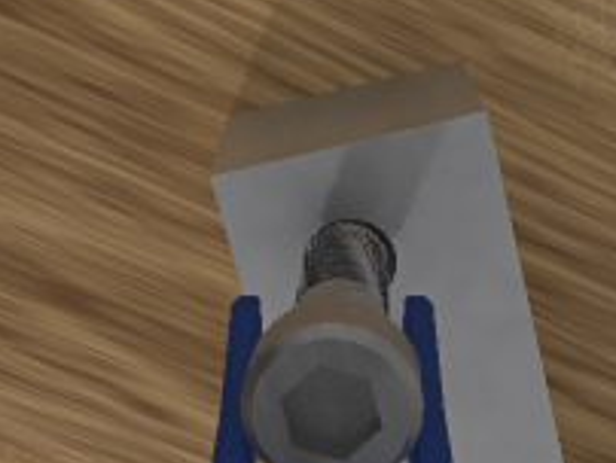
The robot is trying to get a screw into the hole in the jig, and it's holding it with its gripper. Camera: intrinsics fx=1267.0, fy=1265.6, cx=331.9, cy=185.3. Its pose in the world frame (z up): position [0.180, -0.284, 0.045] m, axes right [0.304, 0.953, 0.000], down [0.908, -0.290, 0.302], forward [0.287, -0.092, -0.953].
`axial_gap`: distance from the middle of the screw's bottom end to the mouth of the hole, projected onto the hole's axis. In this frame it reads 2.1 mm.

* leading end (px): [345, 262]
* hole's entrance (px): [349, 263]
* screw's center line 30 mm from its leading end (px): [333, 387]
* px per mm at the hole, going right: 10.5
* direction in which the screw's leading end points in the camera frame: [0.04, -0.24, 0.97]
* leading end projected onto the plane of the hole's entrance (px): [345, 254]

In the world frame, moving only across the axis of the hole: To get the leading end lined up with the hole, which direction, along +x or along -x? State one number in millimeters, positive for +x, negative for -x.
1.0

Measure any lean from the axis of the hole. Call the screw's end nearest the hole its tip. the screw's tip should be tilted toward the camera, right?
yes

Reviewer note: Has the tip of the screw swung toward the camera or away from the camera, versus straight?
The tip has swung 4° away from the camera.

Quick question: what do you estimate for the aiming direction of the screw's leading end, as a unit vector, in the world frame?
[0.07, 0.02, -1.00]

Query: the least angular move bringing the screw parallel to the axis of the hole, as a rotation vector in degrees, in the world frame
[-1, 4, 0]

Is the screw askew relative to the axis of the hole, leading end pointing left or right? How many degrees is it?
right, 2 deg

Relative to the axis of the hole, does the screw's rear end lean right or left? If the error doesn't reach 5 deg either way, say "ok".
ok
